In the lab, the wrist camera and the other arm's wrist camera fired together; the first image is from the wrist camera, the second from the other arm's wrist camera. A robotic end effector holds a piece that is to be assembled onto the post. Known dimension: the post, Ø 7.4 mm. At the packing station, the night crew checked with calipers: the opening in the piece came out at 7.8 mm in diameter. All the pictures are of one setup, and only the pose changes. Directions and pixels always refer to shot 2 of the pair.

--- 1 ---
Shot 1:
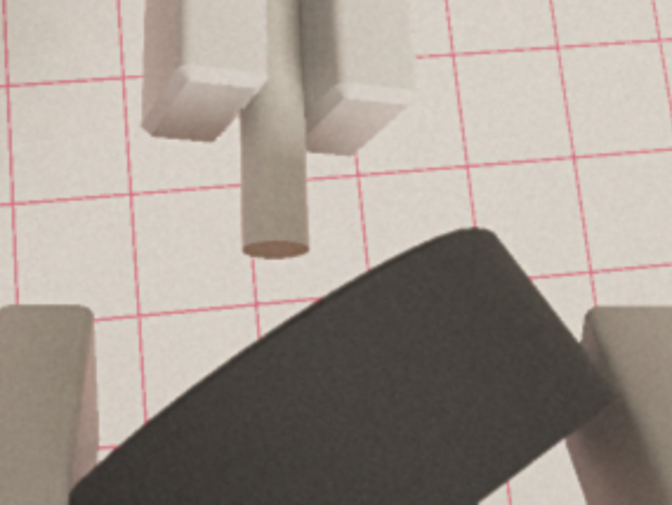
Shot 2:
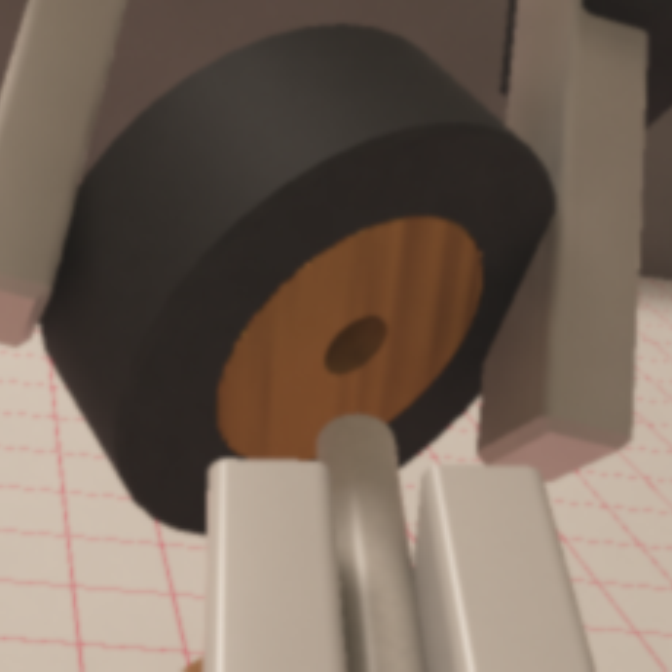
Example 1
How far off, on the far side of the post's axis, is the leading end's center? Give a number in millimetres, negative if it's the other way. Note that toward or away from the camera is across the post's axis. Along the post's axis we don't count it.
-1
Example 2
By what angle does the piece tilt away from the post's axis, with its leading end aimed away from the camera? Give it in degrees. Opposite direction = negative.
16
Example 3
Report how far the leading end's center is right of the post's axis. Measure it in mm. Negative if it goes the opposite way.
1
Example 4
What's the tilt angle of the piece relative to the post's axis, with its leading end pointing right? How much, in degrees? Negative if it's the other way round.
28
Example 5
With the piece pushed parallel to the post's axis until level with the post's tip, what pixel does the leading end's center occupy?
(366, 437)

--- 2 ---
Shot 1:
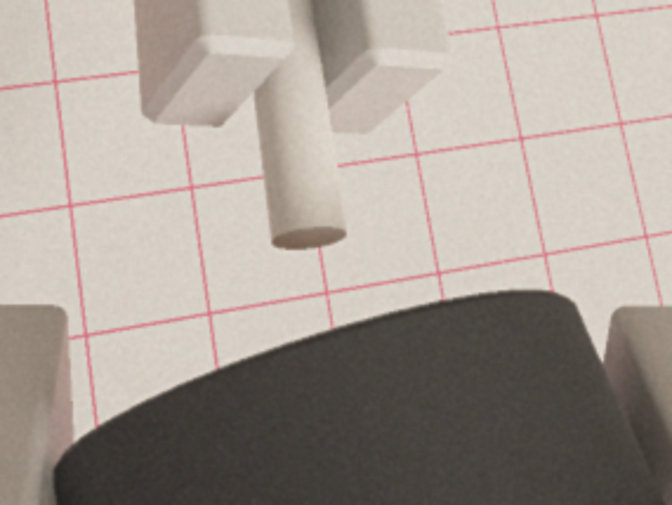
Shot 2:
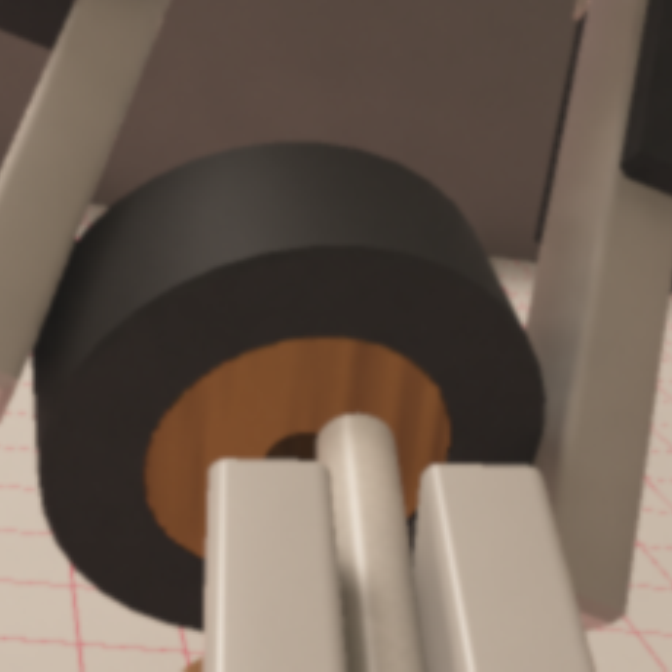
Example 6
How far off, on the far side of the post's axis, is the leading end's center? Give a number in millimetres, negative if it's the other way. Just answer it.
11
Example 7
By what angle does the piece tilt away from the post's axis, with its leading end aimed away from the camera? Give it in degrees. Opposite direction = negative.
6
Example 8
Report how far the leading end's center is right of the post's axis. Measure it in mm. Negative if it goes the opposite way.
-6
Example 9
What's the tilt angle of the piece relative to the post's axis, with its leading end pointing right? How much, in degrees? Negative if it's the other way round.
9
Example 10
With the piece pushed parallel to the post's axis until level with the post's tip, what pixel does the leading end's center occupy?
(304, 543)

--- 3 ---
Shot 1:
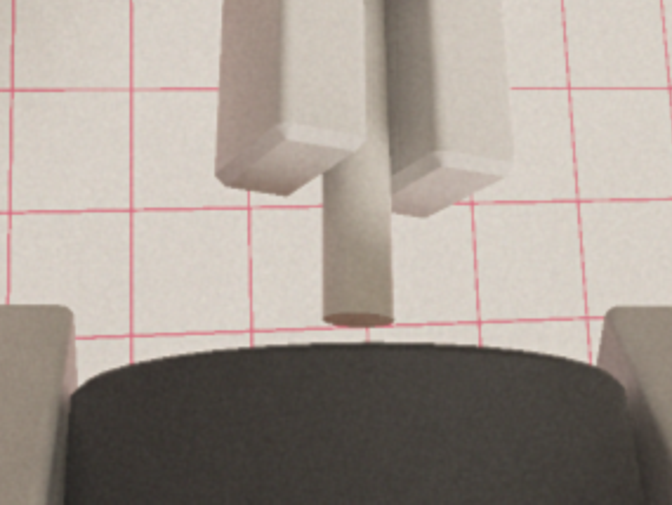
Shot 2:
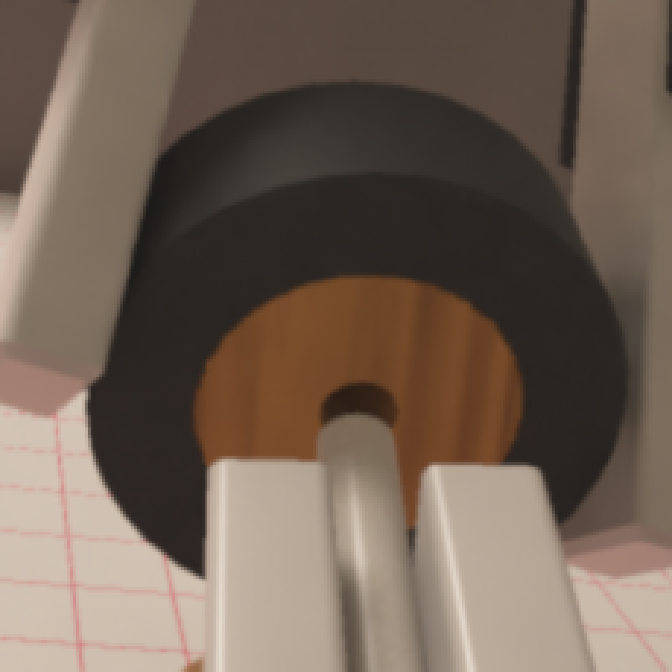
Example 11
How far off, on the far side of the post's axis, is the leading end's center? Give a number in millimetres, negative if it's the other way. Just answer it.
2
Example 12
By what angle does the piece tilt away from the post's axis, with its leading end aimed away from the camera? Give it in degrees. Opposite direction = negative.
2
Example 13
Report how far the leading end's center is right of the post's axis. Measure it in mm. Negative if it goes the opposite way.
1
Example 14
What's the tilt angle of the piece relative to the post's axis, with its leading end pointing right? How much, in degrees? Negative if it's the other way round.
2
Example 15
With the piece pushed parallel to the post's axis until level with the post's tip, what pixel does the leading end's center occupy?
(364, 462)

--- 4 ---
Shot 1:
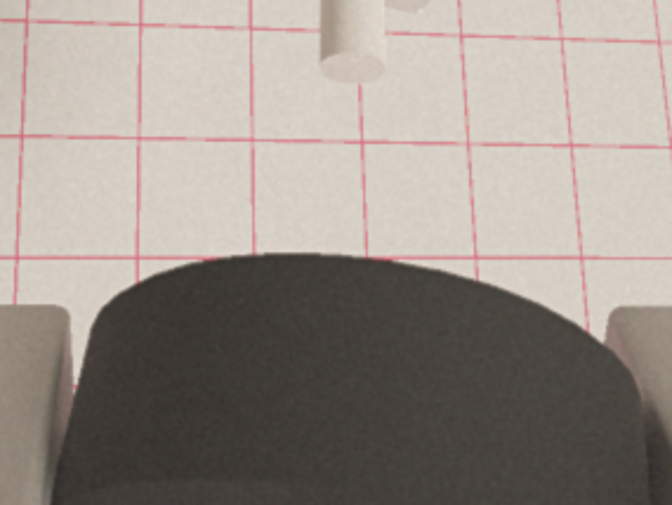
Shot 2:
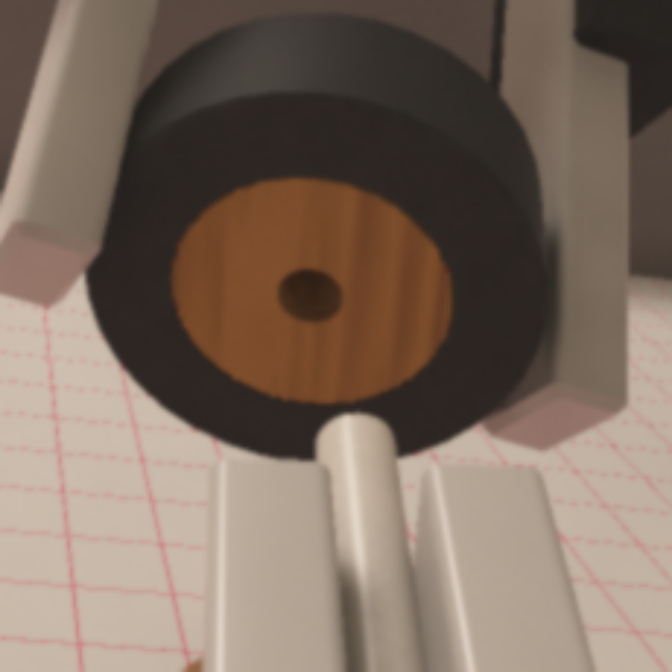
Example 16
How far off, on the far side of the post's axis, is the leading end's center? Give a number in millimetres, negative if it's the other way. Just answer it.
5
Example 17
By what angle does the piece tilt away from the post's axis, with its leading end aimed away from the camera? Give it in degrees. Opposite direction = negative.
4
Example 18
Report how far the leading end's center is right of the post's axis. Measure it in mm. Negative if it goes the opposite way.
-3
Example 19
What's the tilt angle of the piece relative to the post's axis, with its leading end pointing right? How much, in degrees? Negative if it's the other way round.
-9
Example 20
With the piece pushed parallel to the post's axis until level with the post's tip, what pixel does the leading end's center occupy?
(324, 490)

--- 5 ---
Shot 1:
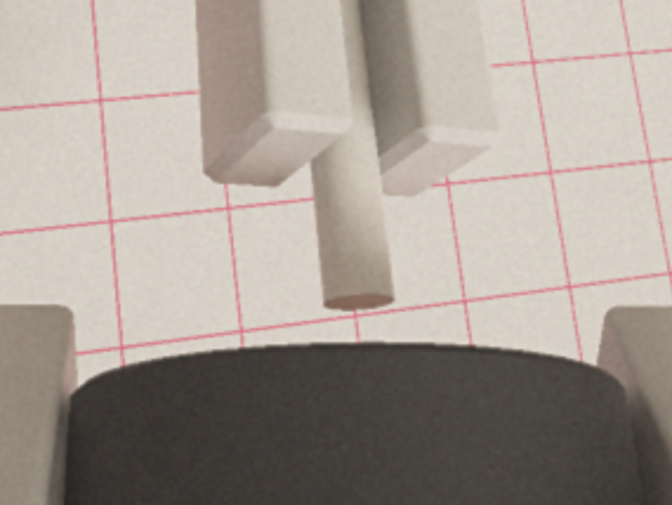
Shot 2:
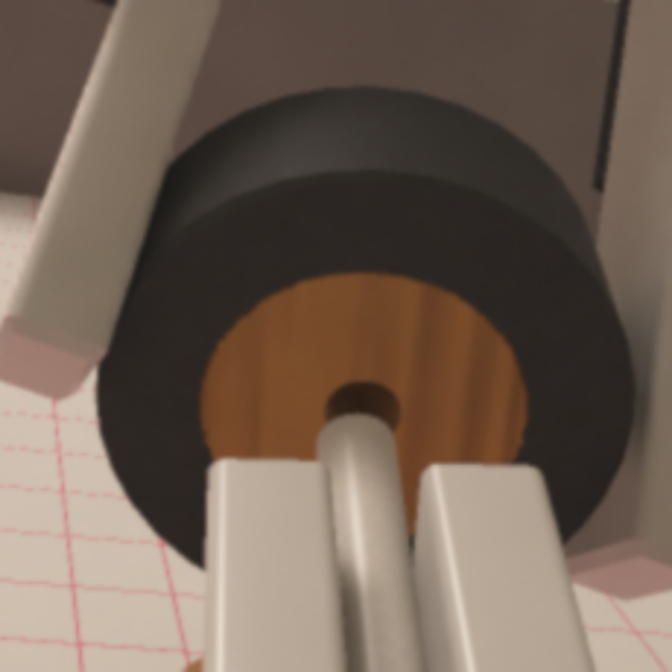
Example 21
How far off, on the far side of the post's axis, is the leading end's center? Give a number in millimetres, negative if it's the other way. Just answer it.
3
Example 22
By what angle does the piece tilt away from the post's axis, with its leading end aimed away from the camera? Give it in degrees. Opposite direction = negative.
-1
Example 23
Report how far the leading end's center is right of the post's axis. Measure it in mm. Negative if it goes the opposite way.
1
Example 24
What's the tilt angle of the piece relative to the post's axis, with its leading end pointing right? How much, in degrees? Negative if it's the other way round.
-2
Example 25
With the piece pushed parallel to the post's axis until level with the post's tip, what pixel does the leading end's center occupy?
(369, 471)
